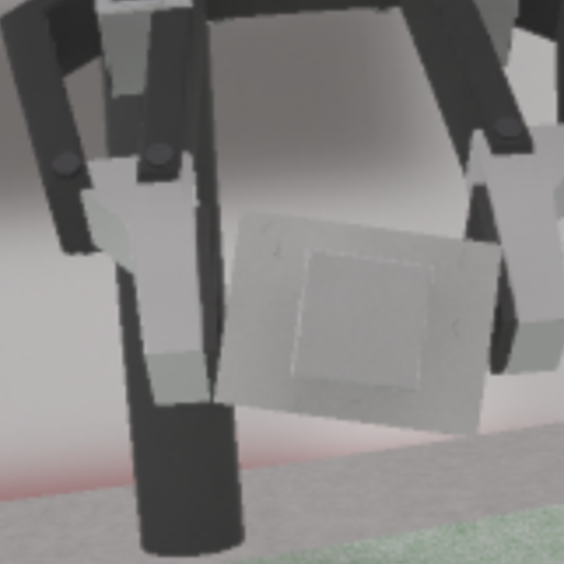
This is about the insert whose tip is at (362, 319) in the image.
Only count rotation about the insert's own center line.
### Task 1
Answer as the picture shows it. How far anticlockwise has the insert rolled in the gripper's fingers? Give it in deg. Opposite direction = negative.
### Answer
-13
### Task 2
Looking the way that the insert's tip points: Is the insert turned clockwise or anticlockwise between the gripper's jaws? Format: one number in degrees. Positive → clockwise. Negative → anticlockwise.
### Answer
-13
